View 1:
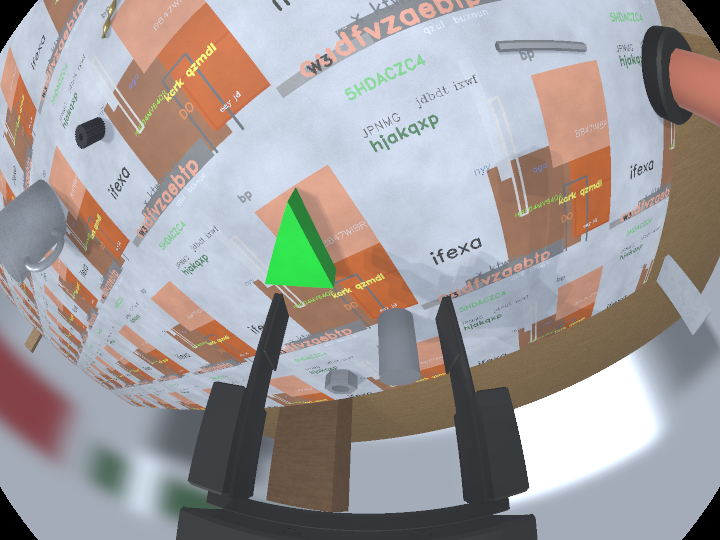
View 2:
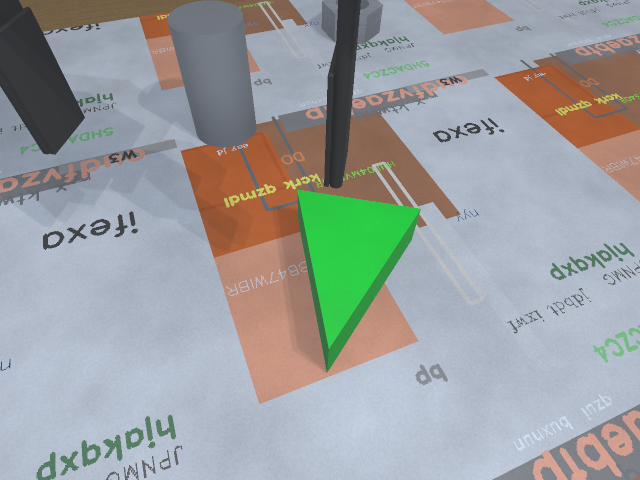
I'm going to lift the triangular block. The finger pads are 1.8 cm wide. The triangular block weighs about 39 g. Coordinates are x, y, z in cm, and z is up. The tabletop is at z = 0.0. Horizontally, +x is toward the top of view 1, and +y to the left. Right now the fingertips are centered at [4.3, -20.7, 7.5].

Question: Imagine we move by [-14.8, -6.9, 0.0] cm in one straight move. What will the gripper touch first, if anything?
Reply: Nothing

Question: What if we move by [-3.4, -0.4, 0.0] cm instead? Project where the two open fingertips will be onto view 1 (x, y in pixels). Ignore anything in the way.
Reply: [304, 341] and [432, 343]

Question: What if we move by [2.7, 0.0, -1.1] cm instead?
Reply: [280, 250] and [445, 252]

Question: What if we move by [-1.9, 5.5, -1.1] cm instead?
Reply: [218, 307] and [336, 313]

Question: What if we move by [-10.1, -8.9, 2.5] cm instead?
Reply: [424, 414] and [511, 403]
